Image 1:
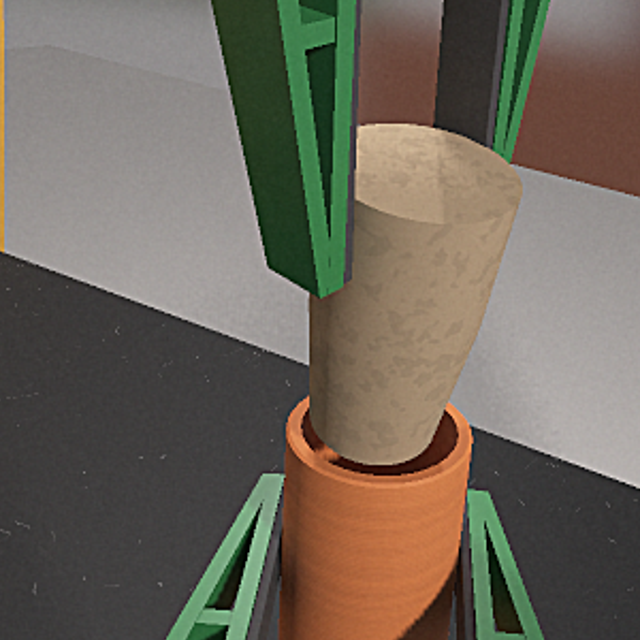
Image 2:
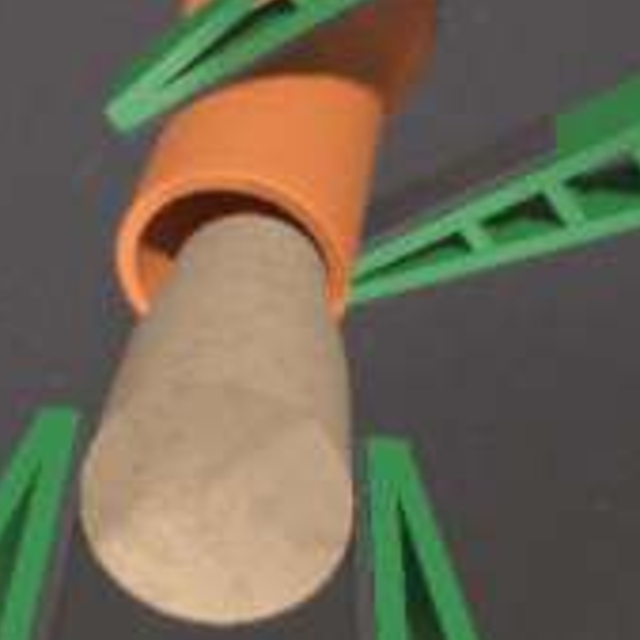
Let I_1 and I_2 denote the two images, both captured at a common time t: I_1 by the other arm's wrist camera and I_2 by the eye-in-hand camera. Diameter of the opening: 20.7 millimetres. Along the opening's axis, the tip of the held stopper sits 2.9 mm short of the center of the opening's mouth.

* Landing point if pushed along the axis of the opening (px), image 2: (254, 271)
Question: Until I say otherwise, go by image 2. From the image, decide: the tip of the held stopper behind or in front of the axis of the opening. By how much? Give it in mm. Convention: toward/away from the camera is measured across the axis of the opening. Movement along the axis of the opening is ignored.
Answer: In front, 1.0 mm
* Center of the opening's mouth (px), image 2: (231, 273)
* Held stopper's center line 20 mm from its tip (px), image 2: (232, 394)
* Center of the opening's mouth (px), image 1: (380, 426)
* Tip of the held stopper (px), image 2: (249, 289)
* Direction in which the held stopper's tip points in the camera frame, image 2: [0.07, -0.27, 0.96]
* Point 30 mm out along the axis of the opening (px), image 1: (397, 212)
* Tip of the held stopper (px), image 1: (372, 416)
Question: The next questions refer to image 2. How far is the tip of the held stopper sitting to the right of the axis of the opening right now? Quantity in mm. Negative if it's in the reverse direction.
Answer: 2.3
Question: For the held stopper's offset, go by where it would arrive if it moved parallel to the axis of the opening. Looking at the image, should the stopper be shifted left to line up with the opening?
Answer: Yes
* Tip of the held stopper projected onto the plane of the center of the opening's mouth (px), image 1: (371, 436)
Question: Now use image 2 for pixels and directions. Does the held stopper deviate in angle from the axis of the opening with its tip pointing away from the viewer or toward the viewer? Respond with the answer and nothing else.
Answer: Away
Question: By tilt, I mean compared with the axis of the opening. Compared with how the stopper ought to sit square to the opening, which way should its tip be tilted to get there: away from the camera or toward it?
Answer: Toward it
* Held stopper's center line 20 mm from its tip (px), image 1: (398, 291)
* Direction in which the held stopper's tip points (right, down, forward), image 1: [-0.17, 0.85, 0.51]
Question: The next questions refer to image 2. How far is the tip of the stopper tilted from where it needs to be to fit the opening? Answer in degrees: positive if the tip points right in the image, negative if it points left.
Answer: -3°
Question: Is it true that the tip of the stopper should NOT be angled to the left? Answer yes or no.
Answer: yes
